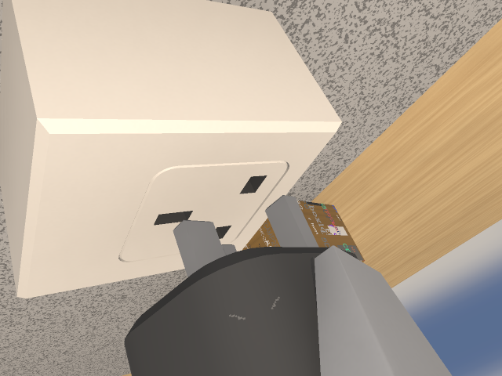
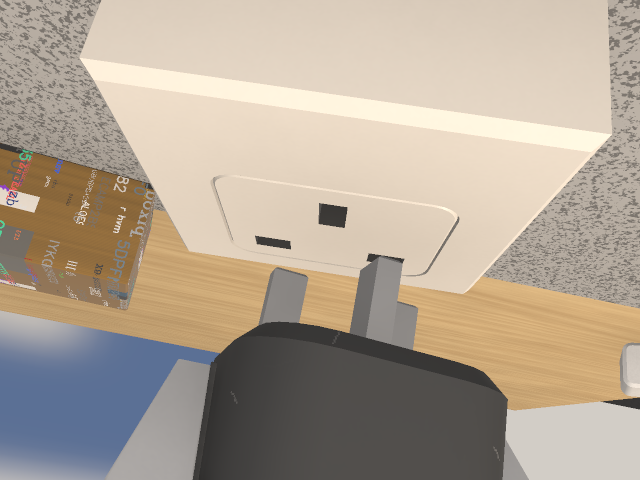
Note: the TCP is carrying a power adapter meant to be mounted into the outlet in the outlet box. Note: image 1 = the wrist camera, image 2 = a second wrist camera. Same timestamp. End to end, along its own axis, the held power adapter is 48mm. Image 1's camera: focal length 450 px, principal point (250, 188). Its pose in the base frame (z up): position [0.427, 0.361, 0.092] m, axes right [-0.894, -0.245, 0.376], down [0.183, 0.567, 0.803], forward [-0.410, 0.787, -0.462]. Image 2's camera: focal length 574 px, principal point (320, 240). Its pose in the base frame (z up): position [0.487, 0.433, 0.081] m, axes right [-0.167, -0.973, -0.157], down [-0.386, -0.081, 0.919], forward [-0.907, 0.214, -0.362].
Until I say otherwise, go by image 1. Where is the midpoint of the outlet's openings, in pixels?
(202, 214)
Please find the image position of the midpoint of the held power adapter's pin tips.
(218, 225)
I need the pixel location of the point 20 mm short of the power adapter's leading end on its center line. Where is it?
(250, 310)
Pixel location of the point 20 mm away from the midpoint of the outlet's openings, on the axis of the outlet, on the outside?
(231, 289)
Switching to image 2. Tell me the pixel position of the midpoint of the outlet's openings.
(330, 232)
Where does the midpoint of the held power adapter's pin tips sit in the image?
(364, 276)
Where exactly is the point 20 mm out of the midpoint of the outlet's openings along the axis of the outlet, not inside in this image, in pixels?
(312, 343)
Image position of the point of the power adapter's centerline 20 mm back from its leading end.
(344, 393)
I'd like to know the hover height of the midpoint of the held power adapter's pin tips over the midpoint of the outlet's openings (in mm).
7.4
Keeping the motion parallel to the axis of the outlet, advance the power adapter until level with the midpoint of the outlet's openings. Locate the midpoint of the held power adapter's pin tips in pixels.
(369, 236)
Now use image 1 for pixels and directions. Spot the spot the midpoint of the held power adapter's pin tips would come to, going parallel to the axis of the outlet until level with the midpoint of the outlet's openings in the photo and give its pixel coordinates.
(207, 198)
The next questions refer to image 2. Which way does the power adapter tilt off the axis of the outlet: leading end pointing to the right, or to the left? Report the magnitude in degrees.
1.8° right
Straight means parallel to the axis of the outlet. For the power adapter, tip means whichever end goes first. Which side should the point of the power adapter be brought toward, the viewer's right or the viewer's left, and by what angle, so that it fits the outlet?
The viewer's left, 1.8°
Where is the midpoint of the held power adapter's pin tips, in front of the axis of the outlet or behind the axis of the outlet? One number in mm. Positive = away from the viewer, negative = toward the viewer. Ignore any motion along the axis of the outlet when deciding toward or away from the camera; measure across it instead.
-1.0
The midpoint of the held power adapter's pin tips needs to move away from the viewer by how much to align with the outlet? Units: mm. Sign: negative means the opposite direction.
1.0
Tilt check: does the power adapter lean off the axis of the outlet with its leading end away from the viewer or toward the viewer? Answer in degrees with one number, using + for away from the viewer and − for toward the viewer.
0.6
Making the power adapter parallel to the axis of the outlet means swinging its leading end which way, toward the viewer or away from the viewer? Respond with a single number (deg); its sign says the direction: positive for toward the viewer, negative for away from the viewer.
0.6
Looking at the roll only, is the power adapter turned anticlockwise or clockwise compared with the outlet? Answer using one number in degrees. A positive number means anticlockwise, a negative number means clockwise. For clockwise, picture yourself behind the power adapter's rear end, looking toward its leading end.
-16.3
